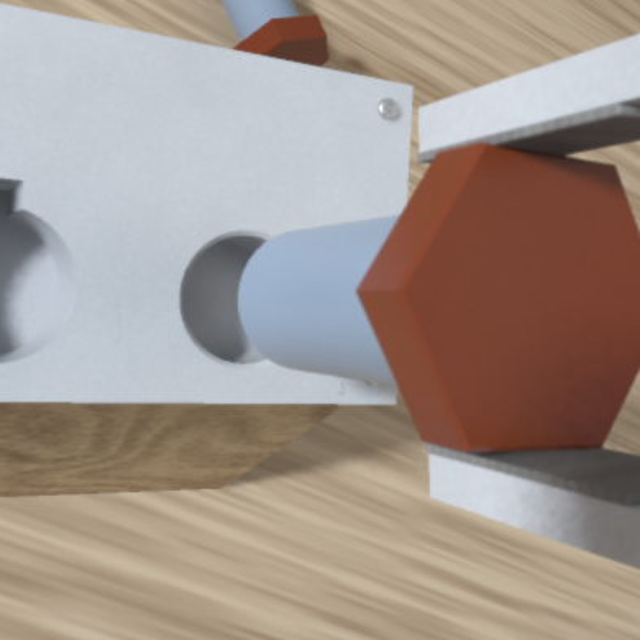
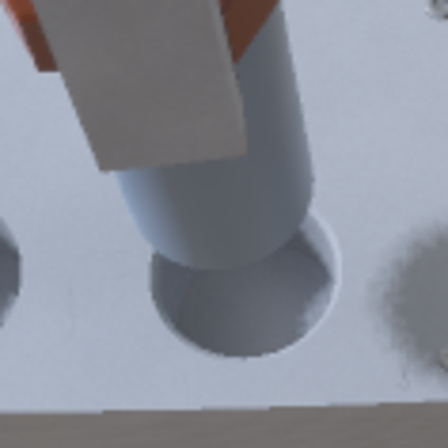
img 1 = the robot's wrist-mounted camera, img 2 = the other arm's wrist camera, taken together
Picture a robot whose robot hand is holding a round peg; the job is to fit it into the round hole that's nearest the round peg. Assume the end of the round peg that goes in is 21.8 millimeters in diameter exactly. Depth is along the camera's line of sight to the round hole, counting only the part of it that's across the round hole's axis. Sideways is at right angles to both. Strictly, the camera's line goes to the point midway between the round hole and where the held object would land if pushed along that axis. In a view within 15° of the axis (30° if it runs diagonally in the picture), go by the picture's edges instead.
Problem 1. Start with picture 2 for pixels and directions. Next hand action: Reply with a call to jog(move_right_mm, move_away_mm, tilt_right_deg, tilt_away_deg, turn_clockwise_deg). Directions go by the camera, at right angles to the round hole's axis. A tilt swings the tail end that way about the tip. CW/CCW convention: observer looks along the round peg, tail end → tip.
jog(-0.1, 0.0, 0, 0, 0)
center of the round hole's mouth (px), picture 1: (247, 299)
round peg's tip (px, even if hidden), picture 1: (299, 300)
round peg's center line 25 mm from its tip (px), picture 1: (375, 300)
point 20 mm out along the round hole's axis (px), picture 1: (292, 299)
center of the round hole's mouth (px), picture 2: (245, 270)
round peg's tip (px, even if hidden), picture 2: (222, 190)
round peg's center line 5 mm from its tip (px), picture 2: (216, 170)
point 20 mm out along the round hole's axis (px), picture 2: (223, 199)
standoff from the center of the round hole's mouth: 22 mm
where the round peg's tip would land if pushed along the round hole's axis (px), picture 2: (246, 270)
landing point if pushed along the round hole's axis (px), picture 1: (248, 299)
